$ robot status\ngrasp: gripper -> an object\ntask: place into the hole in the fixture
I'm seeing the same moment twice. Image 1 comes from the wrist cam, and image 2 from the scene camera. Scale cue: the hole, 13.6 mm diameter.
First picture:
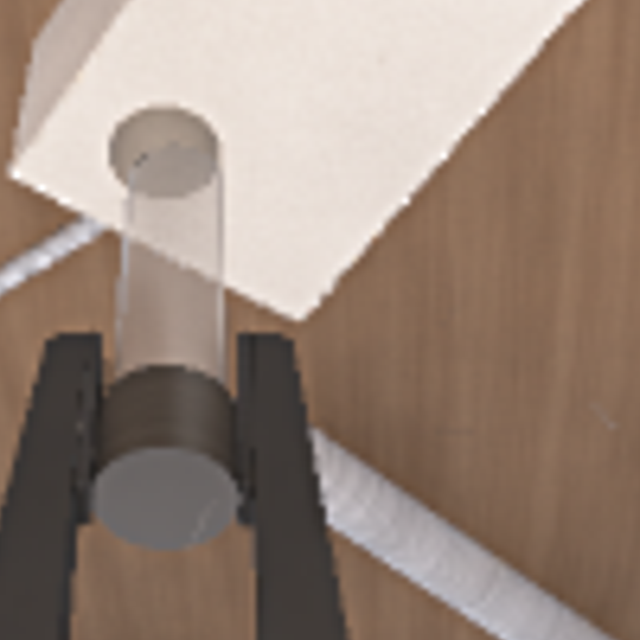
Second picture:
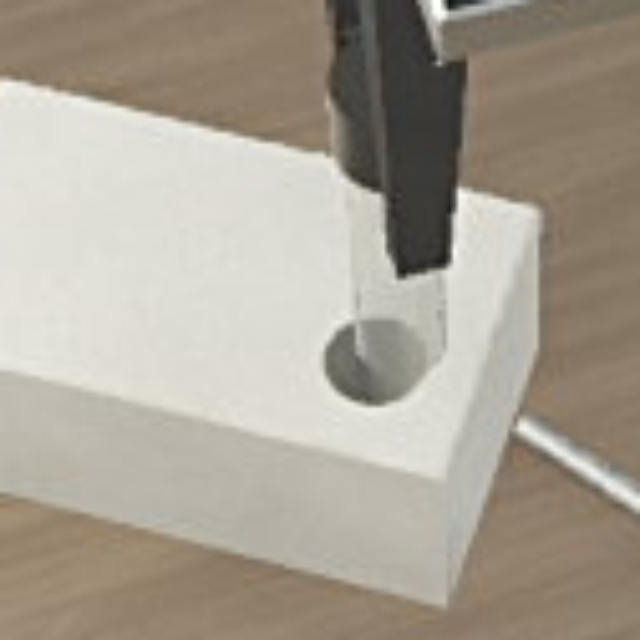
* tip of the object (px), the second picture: (402, 344)
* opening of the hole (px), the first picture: (164, 153)
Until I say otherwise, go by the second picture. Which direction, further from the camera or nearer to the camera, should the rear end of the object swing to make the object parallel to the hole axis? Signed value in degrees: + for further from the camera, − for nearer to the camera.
0
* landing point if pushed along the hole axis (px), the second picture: (402, 344)
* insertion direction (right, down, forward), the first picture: [0.00, -0.64, 0.77]
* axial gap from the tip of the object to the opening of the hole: 0.1 mm
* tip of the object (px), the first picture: (176, 181)
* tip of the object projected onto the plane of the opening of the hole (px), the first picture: (176, 180)
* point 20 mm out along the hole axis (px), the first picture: (159, 255)
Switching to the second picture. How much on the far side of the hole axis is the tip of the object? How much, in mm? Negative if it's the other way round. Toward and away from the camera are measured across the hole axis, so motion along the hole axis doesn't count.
2.2
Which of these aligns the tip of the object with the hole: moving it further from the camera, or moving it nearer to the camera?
nearer
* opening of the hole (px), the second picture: (375, 360)
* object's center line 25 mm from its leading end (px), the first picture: (171, 313)
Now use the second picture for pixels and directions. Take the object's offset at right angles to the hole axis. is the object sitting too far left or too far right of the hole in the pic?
too far right
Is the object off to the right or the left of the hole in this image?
The right
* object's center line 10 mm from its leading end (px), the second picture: (399, 298)
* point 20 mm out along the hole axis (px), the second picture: (369, 269)
